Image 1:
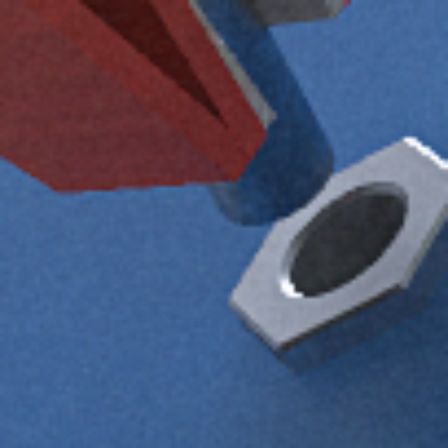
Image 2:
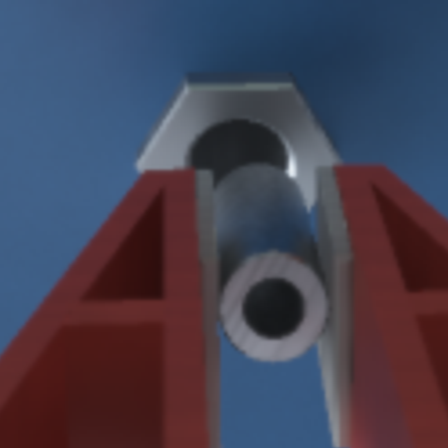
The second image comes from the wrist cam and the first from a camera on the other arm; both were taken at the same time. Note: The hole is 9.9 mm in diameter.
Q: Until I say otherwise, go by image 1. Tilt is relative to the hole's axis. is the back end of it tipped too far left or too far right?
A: right
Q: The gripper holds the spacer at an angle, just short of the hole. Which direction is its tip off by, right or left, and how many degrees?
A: Left, 7.9 degrees
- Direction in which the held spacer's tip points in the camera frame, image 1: [0.40, 0.79, 0.46]
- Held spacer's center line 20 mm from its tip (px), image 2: [273, 303]
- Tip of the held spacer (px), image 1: [275, 178]
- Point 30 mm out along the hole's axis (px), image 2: [259, 377]
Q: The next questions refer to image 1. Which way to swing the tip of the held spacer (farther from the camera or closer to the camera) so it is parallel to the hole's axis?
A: Closer
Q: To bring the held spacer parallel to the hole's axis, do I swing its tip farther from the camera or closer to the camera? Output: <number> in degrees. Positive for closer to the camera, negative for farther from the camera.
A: +10.5
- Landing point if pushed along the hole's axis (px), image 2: [252, 167]
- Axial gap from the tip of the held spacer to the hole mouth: 7.4 mm
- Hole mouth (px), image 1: [343, 238]
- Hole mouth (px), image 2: [239, 167]
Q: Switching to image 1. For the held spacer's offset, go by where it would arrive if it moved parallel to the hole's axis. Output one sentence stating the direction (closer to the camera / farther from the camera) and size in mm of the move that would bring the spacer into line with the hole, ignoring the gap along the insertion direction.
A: Move it 0.8 mm farther from the camera.
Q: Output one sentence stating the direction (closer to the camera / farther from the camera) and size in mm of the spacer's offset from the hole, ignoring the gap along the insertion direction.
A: The spacer is 0.8 mm closer to the camera.
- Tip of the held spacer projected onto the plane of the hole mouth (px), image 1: [334, 253]
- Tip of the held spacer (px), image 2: [257, 211]
